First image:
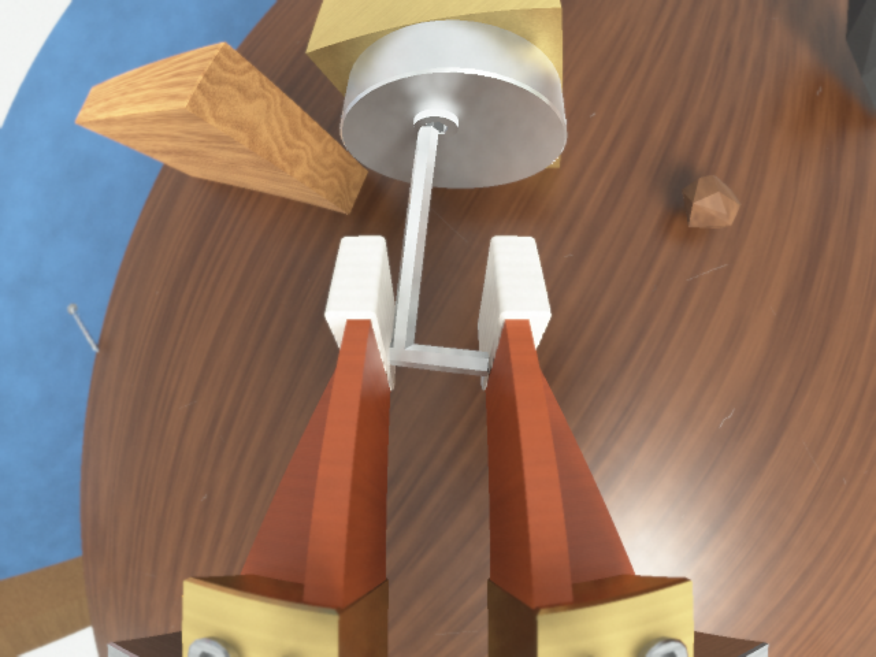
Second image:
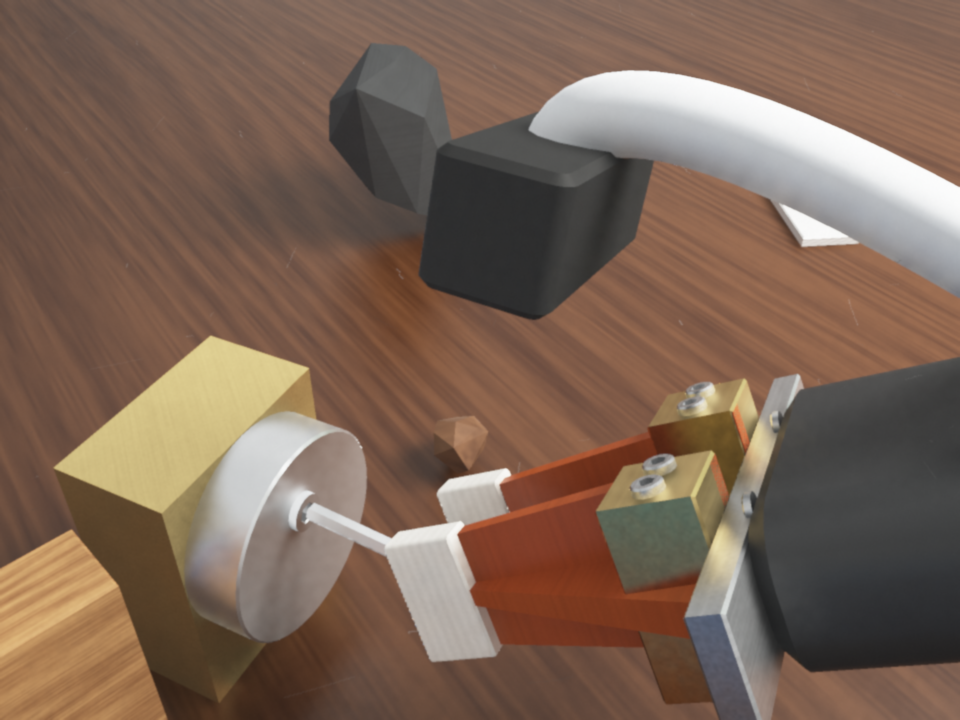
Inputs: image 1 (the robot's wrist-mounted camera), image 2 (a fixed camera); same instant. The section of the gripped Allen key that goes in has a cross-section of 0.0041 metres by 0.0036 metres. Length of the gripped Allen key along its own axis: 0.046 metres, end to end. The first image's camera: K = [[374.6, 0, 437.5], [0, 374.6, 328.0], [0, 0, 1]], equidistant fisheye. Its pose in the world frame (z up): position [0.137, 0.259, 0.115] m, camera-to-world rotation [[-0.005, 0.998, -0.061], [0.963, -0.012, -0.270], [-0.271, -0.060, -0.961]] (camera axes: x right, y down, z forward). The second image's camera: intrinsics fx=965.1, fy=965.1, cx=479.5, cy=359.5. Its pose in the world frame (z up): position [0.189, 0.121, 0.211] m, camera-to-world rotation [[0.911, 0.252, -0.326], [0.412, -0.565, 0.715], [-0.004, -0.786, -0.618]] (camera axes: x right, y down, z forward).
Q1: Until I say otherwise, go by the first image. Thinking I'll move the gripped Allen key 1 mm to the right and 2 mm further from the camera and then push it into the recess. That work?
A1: No. Swing the gripped Allen key's back end 3.7 deg to the right, pivoting on its tip. Roll it 4.0 deg anticlockwise, as seen from its back end. Then make that move, and push it straight in.
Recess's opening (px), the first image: (435, 128)
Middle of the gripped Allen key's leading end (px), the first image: (428, 130)
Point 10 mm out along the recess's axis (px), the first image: (433, 170)
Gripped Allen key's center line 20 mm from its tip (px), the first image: (416, 223)
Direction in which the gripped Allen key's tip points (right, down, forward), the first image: [0.10, -0.99, 0.03]
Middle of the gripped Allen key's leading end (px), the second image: (311, 511)
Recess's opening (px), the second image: (307, 512)
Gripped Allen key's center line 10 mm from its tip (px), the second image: (347, 528)
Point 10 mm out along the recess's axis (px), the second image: (345, 527)
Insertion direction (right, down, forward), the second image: [-0.90, -0.27, 0.35]
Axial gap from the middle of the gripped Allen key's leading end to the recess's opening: 2 mm
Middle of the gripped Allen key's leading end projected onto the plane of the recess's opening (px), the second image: (304, 508)
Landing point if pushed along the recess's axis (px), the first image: (429, 123)
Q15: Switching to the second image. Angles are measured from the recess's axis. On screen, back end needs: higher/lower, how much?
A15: Higher, 3.2°
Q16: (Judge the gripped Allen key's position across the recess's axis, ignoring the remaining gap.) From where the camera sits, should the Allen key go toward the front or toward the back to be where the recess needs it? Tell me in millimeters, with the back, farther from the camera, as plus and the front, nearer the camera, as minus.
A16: +2 mm
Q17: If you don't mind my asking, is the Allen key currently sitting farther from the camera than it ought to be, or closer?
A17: closer
